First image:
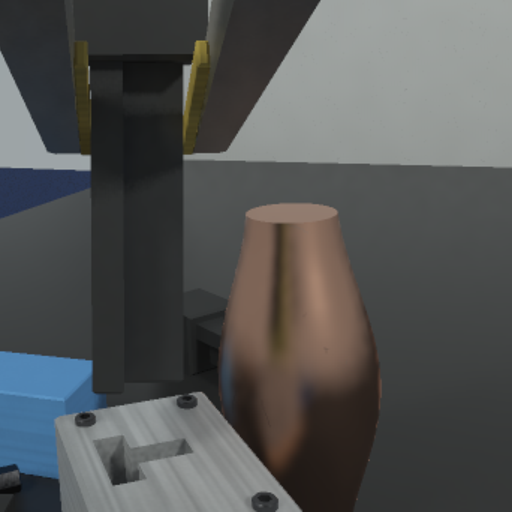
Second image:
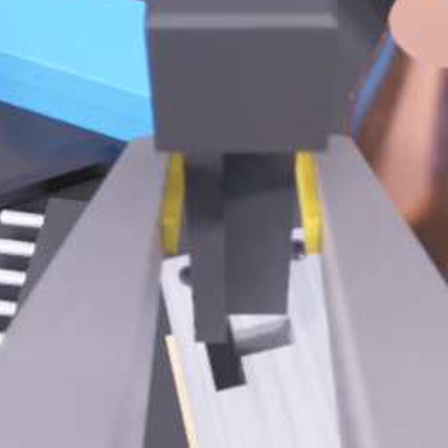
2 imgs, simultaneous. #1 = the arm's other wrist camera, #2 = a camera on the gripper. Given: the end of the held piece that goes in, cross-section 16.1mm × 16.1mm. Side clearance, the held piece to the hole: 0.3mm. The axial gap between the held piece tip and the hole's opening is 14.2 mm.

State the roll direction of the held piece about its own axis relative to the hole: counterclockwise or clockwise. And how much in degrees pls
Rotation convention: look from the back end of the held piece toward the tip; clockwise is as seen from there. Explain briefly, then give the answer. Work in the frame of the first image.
Across its tip, its midline runs from (97, 379) to (178, 378)
Matched to the hole, that would run from (98, 382) to (176, 375)
So it's rolled about 13° clockwise
So: 13° clockwise
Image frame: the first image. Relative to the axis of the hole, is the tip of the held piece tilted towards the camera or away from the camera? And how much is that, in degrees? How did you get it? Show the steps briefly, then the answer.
If it were straight, the held piece would be seen about 66° from end-on
It's seen about 70° from end-on
Its back end leans 70 - 66 = 4° away from the camera, so its tip points towards the camera
So: 4° towards
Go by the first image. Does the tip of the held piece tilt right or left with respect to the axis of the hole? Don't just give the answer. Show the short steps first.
Tip at (137, 379)
50 mm back along its center line: (136, 102)
If it were straight, that would be at (119, 103)
The difference has a component of 17.8 px right
At about 5.71 px/mm, that's 17.8 / 5.71 = 3.1 mm
Its back end leans asin(3.1 / 50) = 4° that way, so its tip points left
So: left
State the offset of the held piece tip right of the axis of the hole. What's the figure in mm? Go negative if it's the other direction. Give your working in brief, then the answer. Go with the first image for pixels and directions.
Tip at (137, 379), hole at (146, 453)
Gap along the axis ≈ 14.2 mm
Pushed straight in, it lands at (142, 452)
Its miss has a component of 3.5 px left
Scale that way ≈ 5.45 px/mm
Offset = 3.5 / 5.45 = 0.6 mm
So: -0.6
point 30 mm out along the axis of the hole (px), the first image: (135, 295)
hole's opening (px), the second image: (249, 340)
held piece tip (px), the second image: (241, 304)
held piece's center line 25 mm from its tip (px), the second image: (241, 223)
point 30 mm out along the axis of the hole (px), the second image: (239, 263)
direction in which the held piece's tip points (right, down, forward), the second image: [0.01, 0.62, 0.78]
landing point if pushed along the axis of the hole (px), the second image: (246, 338)
